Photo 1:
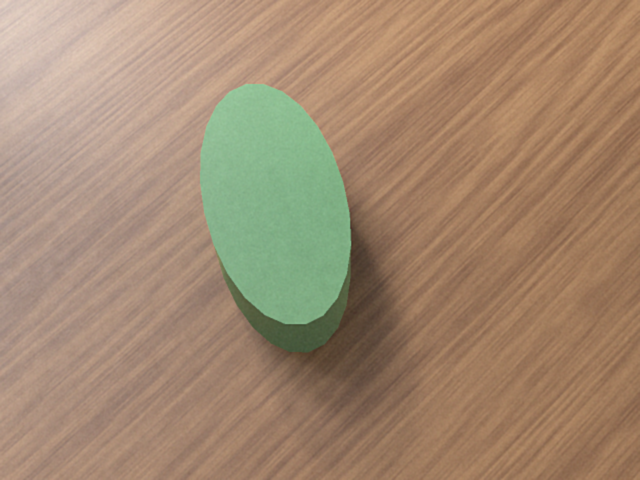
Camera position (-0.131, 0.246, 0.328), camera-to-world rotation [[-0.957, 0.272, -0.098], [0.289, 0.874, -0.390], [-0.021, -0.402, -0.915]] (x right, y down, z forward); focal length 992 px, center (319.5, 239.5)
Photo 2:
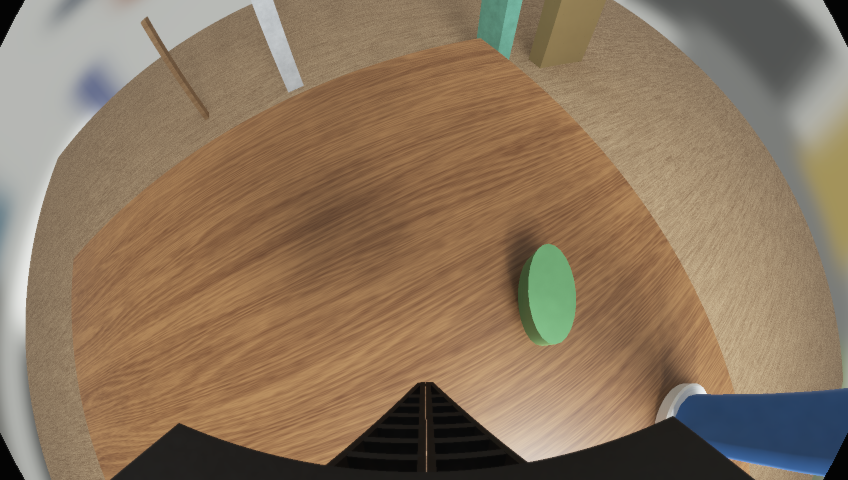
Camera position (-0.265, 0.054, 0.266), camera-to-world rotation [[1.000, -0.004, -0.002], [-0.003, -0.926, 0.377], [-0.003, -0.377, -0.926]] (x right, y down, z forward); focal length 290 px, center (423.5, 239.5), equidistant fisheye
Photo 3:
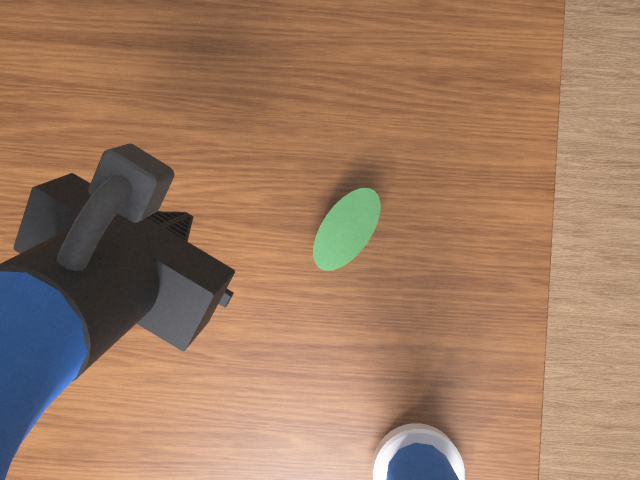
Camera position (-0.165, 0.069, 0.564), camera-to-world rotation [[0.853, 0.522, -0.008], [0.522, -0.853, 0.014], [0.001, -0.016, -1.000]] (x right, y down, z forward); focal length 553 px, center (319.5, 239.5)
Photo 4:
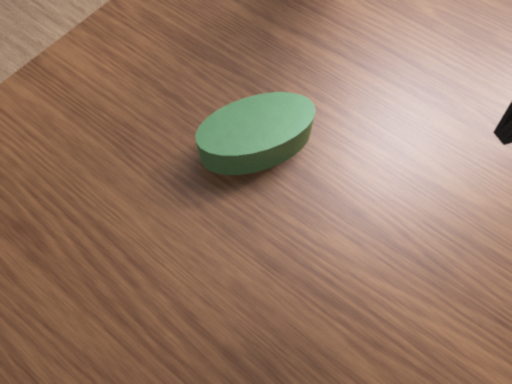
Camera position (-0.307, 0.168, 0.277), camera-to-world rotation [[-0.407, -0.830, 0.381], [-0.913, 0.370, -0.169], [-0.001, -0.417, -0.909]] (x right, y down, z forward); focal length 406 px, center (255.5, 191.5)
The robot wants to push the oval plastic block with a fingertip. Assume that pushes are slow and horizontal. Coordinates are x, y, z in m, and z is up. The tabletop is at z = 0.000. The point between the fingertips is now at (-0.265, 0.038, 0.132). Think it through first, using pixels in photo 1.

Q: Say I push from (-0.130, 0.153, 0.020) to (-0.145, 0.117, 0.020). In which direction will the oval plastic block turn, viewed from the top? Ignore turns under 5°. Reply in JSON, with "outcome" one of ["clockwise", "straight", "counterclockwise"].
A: Center of mass: (276, 216)
Path: (254, 373) to (268, 261)
The line of the push goes through the center of mass.
That leaves almost no lever to turn it.
Answer: {"outcome": "straight"}
